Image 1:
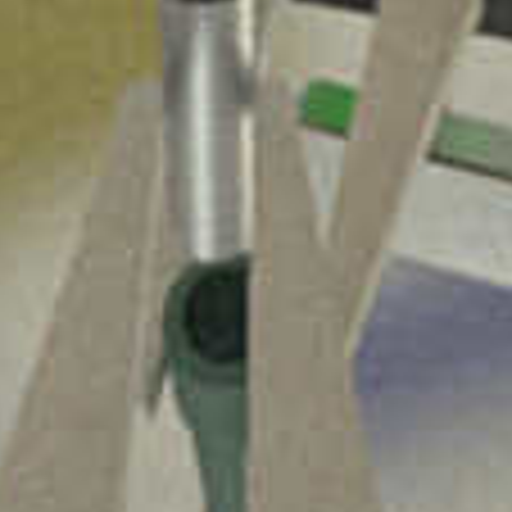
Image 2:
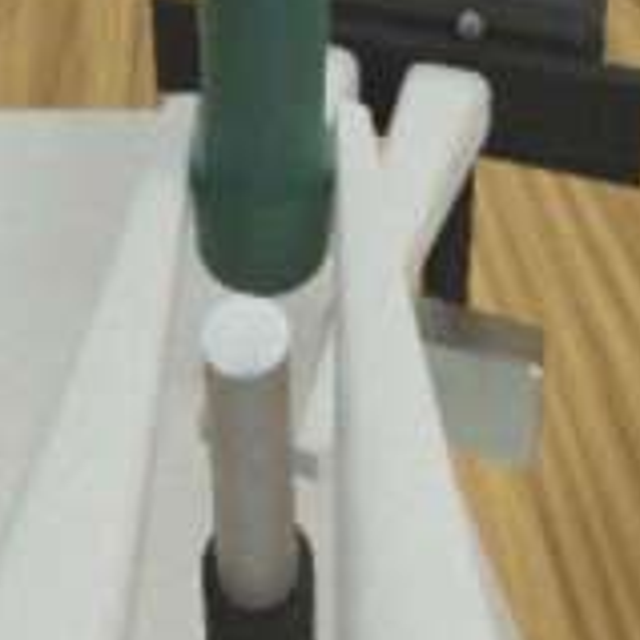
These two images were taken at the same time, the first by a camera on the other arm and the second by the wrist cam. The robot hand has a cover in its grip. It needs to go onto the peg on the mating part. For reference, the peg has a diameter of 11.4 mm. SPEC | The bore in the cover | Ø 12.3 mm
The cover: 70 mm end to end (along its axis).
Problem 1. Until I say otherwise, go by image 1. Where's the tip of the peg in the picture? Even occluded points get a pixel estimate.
(212, 218)

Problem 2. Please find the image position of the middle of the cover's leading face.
(227, 313)

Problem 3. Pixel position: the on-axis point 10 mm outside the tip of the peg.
(213, 270)

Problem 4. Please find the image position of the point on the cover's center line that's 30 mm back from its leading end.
(243, 433)

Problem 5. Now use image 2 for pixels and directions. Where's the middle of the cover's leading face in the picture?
(262, 234)

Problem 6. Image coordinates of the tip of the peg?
(245, 335)

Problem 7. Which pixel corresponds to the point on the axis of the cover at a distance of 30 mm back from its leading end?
(263, 54)

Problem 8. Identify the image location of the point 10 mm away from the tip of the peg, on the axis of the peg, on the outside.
(242, 276)

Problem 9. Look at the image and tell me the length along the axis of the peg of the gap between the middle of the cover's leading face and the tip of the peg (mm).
14 mm

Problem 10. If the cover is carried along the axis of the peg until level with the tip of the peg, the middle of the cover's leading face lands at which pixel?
(266, 318)

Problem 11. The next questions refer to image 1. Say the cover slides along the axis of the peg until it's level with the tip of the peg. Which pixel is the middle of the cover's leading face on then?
(226, 240)

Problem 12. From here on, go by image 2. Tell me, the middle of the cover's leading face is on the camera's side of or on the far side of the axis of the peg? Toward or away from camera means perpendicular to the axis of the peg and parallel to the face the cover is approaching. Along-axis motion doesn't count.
far side

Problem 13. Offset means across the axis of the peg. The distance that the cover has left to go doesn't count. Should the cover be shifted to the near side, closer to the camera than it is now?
Yes

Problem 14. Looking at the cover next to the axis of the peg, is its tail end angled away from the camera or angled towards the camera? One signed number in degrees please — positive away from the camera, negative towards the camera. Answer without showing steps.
-6
